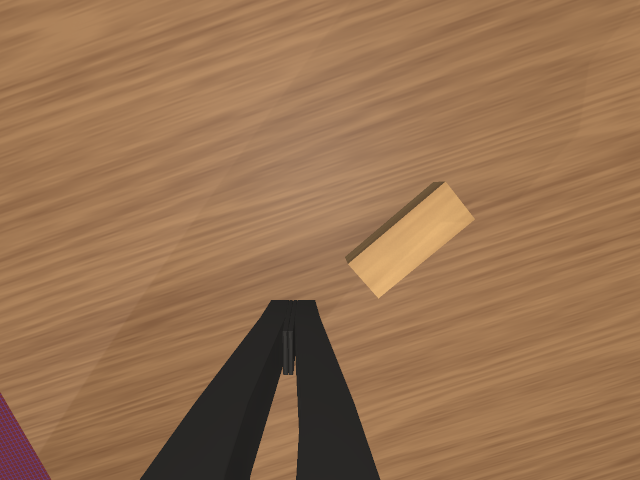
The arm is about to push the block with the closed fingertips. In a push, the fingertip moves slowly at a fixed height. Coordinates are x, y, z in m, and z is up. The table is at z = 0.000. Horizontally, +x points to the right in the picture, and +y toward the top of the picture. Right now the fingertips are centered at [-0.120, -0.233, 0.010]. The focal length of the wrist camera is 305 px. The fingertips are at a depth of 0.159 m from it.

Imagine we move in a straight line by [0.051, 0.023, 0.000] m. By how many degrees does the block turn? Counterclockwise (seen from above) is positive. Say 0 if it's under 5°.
19

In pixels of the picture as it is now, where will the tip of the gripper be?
[392, 274]

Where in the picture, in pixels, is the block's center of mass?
[406, 239]

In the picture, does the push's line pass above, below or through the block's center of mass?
Below it

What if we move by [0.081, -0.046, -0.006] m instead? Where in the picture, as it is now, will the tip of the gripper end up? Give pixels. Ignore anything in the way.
[437, 387]

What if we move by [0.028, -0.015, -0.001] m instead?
[346, 342]
